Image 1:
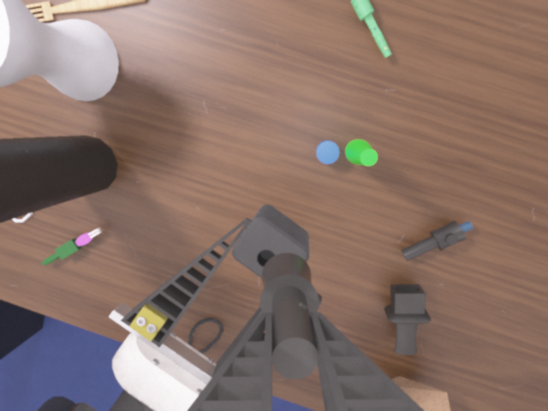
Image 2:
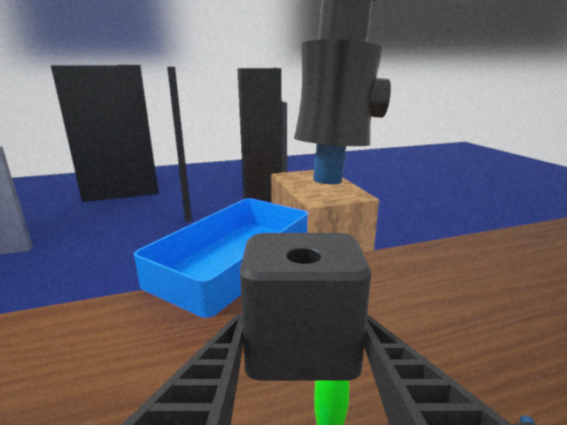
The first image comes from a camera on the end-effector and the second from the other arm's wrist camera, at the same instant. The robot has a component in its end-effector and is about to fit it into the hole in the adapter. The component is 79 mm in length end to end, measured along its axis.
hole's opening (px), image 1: [266, 259]
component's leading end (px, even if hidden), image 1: [285, 266]
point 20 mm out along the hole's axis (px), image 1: [262, 271]
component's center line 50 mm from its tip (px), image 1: [290, 313]
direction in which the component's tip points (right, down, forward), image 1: [-0.01, -0.19, 0.98]
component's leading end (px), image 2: [327, 181]
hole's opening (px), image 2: [303, 255]
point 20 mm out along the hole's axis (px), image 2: [305, 196]
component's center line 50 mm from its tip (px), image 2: [345, 12]
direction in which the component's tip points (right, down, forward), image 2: [-0.07, 0.95, 0.29]
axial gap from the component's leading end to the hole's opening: 21.7 mm
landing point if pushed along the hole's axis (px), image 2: [324, 241]
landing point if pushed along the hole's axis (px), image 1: [287, 253]
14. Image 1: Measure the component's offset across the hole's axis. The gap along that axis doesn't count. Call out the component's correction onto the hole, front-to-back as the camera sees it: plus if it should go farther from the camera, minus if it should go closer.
+6.5 mm
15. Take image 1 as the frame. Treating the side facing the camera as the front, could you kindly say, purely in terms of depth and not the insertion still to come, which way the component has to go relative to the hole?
Toward the back
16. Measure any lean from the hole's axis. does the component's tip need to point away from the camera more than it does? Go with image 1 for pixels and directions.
no
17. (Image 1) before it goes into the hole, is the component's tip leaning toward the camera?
no
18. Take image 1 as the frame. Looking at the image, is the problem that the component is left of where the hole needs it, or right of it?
It's right of it.
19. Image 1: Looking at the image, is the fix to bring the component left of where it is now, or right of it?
The fix is to bring it left.
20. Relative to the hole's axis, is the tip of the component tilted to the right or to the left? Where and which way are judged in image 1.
left
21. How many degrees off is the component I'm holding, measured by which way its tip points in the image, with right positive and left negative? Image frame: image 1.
-5°
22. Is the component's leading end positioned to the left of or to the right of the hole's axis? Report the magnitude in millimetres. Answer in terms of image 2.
right, 6.8 mm
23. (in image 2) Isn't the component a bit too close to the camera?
No
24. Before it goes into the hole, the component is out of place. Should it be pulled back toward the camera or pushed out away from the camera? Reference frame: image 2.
Pulled back
